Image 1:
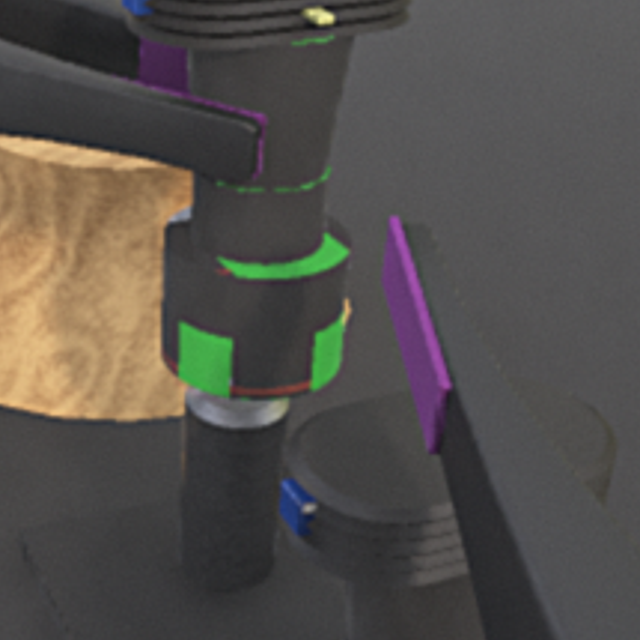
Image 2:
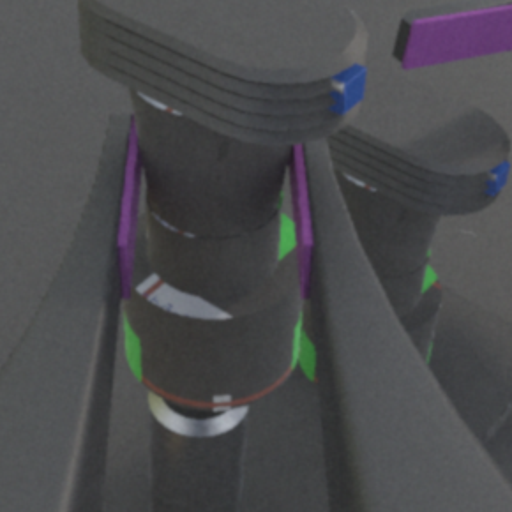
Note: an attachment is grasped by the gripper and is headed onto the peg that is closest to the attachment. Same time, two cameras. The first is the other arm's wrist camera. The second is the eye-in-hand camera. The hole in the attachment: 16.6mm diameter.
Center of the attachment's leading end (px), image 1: (249, 353)
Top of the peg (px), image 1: (237, 387)
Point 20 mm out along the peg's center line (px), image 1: (245, 268)
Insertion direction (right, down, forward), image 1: [-0.02, 0.89, 0.46]
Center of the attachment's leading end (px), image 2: (212, 343)
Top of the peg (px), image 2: (199, 388)
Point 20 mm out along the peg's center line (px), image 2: (203, 292)
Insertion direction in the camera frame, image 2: [-0.04, 0.82, 0.58]
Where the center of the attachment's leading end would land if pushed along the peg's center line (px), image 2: (210, 377)
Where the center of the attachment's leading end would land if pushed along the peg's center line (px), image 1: (246, 397)
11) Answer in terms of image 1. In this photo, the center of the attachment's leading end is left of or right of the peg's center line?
Right
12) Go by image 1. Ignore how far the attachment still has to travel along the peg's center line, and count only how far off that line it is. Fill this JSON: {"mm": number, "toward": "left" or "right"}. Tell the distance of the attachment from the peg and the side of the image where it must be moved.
{"mm": 1, "toward": "left"}
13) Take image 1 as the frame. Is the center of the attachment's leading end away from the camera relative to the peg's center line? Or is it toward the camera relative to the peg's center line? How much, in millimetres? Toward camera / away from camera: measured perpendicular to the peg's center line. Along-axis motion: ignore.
Toward, 2 mm
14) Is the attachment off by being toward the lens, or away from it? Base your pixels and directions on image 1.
Toward the lens, 2 mm.
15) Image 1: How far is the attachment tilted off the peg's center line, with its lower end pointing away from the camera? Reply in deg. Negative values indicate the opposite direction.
-2
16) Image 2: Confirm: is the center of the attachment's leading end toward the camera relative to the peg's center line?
No
